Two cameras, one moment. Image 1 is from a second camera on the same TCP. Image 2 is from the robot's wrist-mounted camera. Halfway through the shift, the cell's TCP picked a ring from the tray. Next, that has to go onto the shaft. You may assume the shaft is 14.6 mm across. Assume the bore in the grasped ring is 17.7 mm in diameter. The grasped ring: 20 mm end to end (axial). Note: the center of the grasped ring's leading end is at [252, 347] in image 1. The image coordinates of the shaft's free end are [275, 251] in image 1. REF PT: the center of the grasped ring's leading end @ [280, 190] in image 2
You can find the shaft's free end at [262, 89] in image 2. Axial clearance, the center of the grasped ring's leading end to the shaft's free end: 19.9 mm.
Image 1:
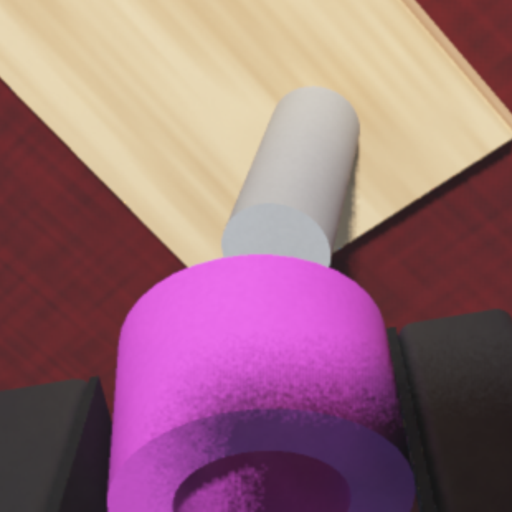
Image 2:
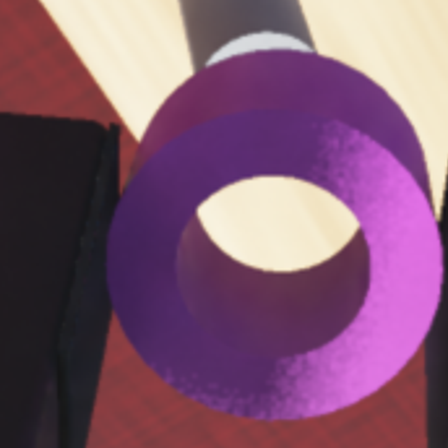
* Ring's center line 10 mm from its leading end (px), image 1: [257, 421]
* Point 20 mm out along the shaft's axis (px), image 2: [290, 191]
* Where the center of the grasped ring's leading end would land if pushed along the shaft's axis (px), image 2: [253, 89]
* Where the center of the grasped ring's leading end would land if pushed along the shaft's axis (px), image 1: [282, 250]
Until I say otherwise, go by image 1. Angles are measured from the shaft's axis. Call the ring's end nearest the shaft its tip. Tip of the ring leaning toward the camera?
Yes
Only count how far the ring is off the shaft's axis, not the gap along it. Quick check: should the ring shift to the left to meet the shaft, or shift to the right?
It should shift to the left.
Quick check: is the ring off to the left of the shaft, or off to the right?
It's off to the right.
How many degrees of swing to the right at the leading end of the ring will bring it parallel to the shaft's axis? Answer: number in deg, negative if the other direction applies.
16
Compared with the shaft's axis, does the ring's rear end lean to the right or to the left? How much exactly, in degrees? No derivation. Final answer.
16° right
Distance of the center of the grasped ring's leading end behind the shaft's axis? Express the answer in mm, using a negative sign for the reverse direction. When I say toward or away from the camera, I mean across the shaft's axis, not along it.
-0.4
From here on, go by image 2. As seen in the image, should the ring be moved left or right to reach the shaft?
Right
